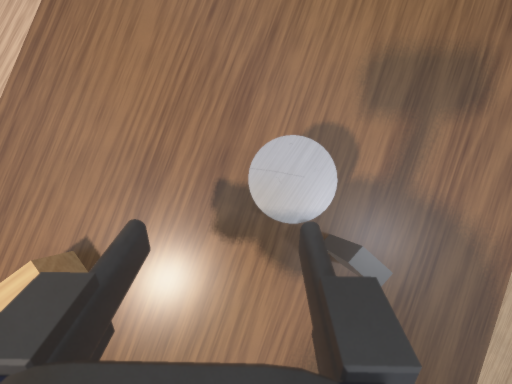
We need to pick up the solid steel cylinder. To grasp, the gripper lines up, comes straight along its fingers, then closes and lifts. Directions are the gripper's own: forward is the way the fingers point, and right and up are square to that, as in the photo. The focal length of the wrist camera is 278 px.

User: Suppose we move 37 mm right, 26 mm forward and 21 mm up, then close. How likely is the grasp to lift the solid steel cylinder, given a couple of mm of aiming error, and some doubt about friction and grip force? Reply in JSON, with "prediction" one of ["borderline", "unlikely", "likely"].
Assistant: {"prediction": "likely"}

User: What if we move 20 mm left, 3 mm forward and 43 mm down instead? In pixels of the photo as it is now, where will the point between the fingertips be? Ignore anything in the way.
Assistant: [194, 293]

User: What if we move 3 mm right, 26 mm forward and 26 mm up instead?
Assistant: [232, 172]

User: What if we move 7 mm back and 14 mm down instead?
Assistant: [223, 267]

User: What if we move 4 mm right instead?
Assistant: [232, 238]

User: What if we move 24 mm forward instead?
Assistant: [228, 214]

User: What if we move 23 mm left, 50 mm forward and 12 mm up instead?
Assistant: [197, 178]

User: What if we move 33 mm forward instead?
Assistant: [229, 207]
